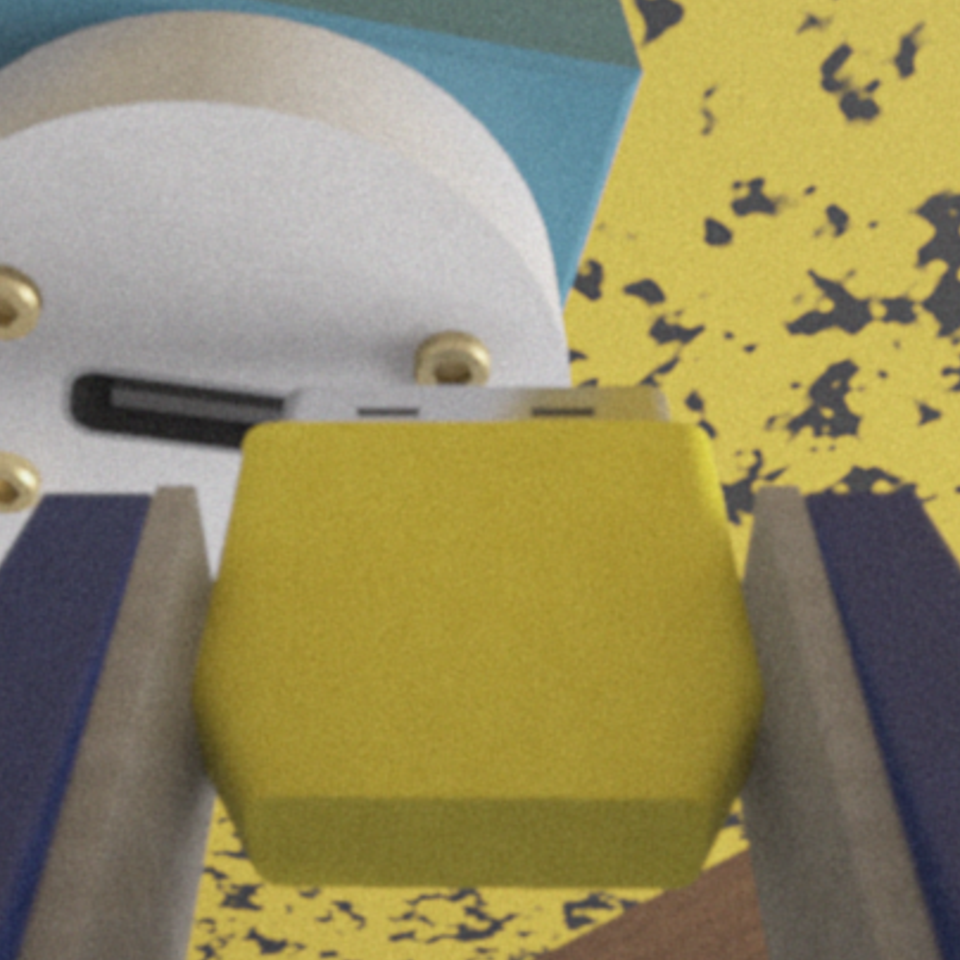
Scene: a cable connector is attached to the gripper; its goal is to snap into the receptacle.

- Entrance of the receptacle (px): (252, 422)
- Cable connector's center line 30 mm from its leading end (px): (476, 815)
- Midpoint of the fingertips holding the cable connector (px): (475, 595)
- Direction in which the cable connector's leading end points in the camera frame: [0.02, -0.62, 0.78]
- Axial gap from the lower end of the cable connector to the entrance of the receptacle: 6.2 mm
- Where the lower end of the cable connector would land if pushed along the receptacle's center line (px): (470, 352)
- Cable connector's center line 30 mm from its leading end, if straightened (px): (509, 840)

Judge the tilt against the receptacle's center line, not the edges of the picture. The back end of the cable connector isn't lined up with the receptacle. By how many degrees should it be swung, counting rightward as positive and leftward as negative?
+3.2°

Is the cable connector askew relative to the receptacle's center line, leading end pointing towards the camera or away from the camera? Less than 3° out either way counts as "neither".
Away

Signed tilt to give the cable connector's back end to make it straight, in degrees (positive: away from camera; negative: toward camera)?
+3.8°

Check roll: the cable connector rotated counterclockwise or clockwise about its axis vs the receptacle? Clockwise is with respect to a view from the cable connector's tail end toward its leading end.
Counterclockwise

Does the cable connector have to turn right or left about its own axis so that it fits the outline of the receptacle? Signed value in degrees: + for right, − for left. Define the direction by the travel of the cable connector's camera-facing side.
12.8

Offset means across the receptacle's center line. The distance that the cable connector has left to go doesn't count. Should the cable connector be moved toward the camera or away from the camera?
away from the camera

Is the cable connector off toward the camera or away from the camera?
toward the camera
